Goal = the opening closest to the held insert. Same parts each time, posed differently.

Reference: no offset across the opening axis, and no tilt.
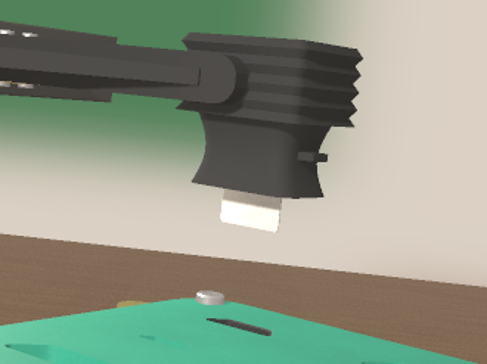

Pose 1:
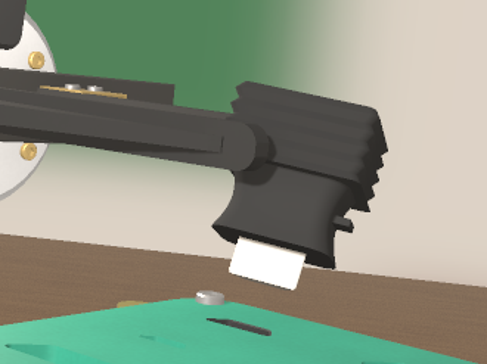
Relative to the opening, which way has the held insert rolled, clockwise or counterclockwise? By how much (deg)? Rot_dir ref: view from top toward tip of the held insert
19° counterclockwise

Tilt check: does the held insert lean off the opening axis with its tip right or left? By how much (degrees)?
11° left

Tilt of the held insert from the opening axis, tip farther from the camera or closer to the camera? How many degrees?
19° closer

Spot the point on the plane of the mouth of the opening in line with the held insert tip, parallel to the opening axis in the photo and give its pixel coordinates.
[257, 331]

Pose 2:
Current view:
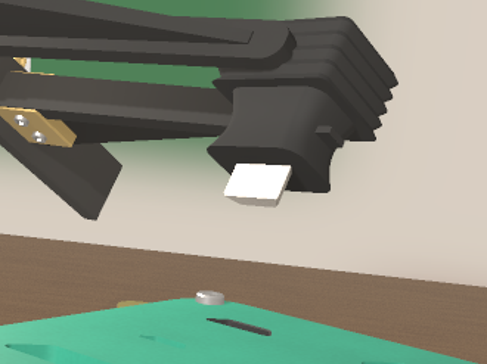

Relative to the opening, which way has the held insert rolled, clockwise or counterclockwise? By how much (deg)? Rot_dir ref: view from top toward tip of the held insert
7° clockwise

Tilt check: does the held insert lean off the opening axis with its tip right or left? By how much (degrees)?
16° left

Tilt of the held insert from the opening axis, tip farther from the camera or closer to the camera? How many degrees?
28° closer

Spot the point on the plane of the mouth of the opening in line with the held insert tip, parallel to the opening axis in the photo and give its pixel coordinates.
[240, 327]

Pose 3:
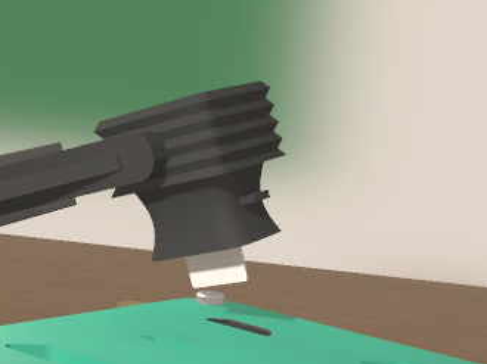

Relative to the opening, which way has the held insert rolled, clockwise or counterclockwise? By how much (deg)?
0°

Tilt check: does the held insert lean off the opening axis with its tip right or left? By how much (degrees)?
20° right

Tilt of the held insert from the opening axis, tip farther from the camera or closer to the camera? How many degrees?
2° closer

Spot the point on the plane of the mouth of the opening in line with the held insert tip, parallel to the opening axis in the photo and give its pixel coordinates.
[220, 326]

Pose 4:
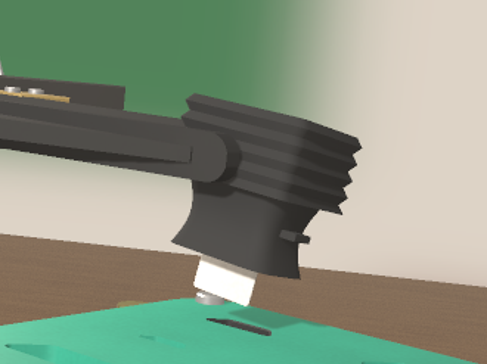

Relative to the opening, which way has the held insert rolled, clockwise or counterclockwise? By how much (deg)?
2° clockwise

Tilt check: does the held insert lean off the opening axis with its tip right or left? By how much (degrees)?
9° left

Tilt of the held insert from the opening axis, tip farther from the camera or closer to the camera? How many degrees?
4° closer

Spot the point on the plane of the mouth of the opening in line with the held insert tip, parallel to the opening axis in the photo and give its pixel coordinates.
[221, 329]

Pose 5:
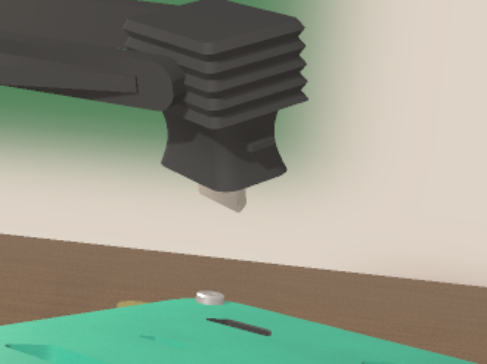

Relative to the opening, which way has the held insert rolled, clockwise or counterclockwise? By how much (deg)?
17° clockwise

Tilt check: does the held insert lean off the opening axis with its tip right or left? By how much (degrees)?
10° right

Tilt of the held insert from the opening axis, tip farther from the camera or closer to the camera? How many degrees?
18° farther

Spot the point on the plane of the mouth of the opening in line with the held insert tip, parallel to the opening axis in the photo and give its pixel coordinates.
[212, 323]

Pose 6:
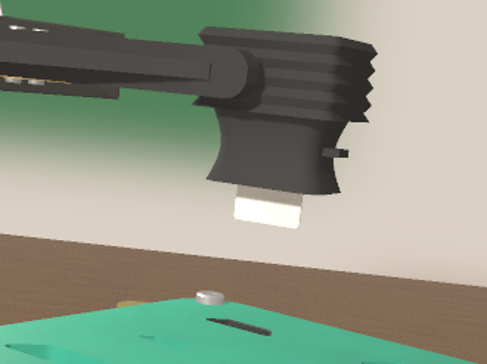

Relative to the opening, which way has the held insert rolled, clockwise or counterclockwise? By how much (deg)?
11° counterclockwise

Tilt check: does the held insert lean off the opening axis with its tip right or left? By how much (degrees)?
0°

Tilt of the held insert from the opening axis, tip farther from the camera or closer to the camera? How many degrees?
0°

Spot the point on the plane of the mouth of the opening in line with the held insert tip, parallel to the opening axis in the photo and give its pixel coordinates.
[257, 329]

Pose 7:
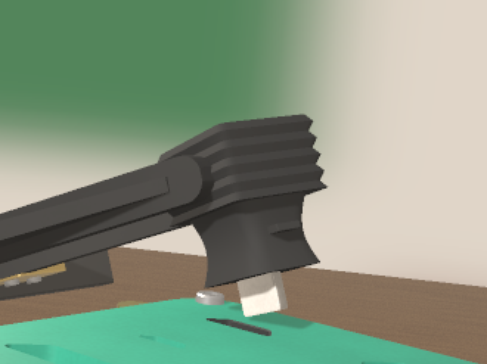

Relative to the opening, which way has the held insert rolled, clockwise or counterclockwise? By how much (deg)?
23° clockwise

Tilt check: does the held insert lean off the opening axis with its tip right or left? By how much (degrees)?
18° right

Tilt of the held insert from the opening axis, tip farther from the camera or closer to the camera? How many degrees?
12° closer

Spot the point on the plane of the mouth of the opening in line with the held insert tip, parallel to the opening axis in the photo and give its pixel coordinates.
[267, 328]
